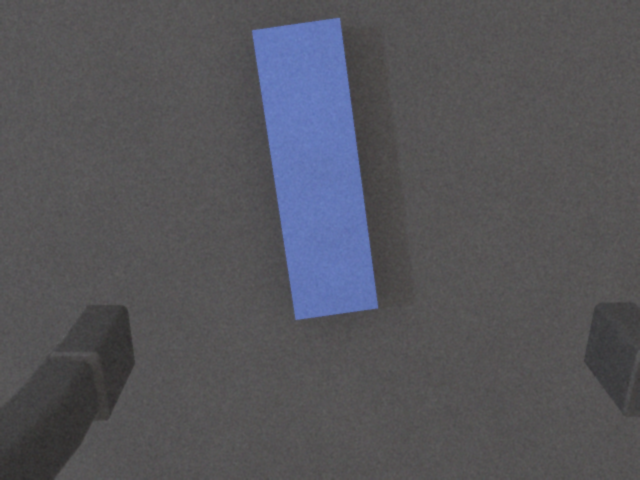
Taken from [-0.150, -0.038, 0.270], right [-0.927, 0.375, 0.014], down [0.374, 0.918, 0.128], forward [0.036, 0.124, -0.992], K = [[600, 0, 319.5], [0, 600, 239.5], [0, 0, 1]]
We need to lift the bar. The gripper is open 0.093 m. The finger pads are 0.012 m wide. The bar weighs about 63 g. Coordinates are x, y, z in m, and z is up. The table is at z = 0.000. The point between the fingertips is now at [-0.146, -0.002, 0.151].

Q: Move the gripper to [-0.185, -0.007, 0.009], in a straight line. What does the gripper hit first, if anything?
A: The bar

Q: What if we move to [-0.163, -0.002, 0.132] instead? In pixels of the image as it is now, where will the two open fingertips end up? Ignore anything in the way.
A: [225, 284] and [619, 282]
